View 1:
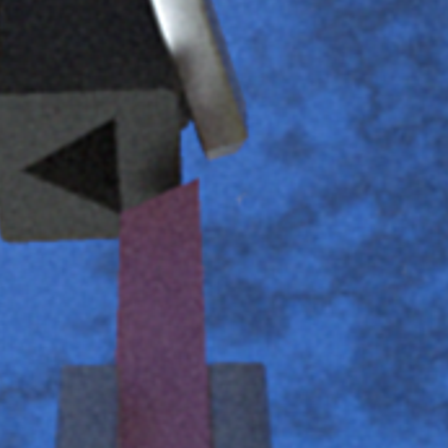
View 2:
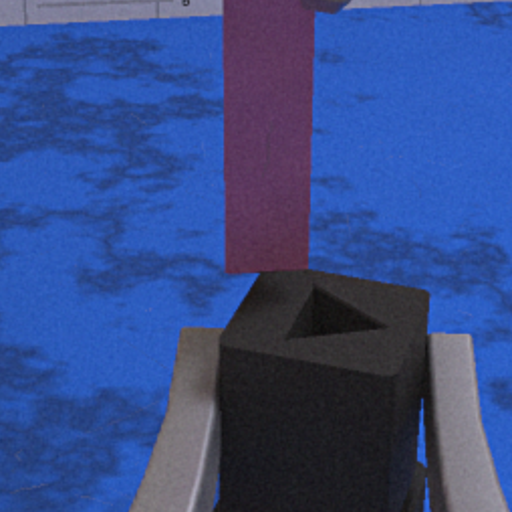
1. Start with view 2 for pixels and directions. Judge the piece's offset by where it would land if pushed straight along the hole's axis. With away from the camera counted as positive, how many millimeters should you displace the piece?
-7 mm

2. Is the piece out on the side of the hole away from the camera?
Yes

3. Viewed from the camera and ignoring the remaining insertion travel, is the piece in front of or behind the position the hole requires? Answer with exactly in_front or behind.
behind

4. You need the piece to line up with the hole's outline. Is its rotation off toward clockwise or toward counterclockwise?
It's off toward clockwise.

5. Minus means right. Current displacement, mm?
8 mm

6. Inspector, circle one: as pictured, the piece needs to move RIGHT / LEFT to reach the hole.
Right

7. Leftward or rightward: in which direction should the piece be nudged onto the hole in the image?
Rightward
